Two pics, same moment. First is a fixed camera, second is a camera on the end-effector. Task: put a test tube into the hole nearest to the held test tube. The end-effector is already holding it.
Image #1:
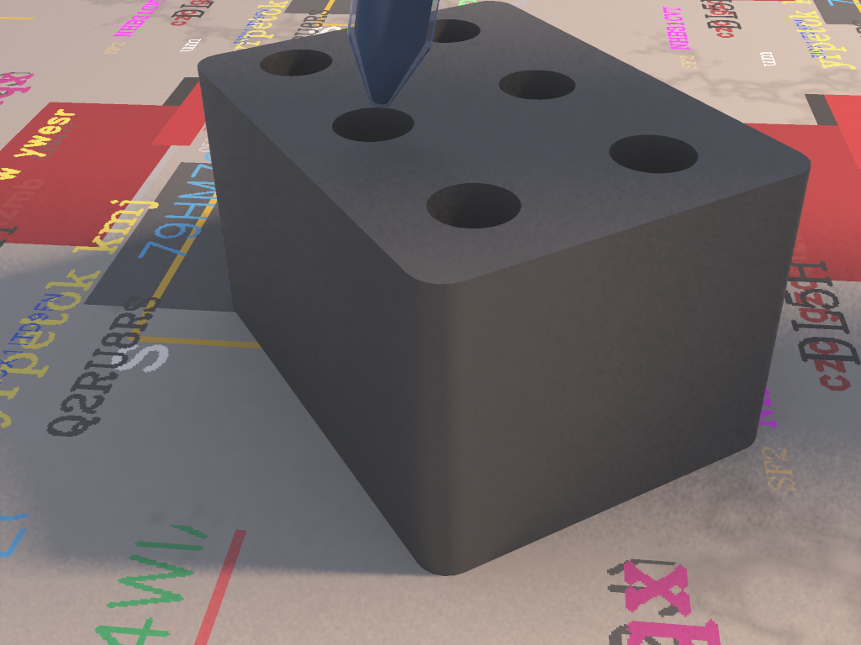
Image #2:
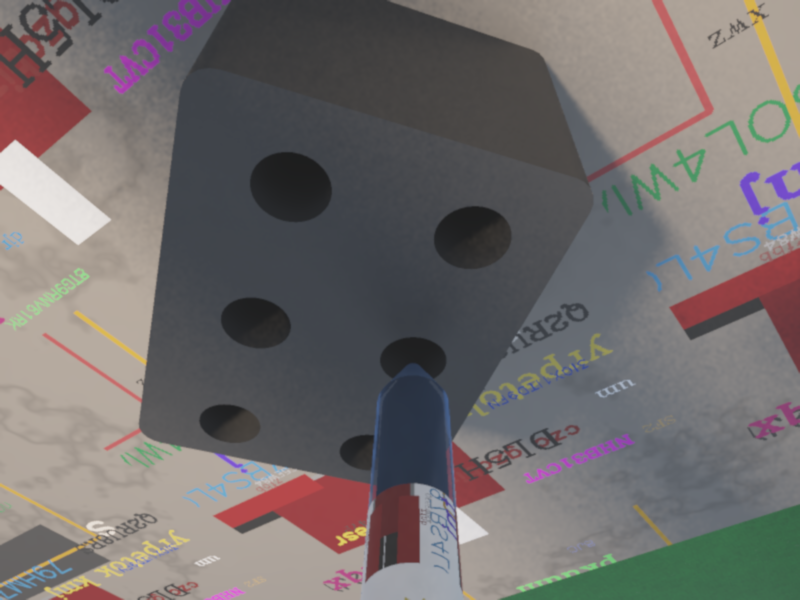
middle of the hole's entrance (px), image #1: (373, 124)
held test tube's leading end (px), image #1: (379, 102)
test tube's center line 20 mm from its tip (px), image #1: (393, 12)
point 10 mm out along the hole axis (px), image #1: (370, 77)
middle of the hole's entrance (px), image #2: (413, 361)
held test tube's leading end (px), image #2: (413, 370)
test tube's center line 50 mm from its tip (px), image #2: (412, 520)
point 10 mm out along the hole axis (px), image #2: (413, 390)
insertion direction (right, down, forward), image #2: [0.01, -0.66, 0.76]
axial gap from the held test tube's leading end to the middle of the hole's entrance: 5.2 mm
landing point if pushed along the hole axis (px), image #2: (413, 355)
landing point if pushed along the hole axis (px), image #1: (380, 126)
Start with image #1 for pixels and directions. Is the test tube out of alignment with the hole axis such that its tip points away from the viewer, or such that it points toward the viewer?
away
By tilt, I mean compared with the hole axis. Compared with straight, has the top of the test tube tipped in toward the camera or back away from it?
It has tipped 10 degrees in toward the camera.
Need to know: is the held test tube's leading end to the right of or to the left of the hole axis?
right
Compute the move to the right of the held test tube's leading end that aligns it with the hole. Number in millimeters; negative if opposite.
-1.6
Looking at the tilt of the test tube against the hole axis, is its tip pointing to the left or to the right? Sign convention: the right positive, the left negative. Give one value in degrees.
-10
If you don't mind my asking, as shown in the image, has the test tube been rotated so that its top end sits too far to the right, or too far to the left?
Its top end sits 10° too far to the right.
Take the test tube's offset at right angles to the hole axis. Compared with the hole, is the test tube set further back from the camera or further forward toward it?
Further forward
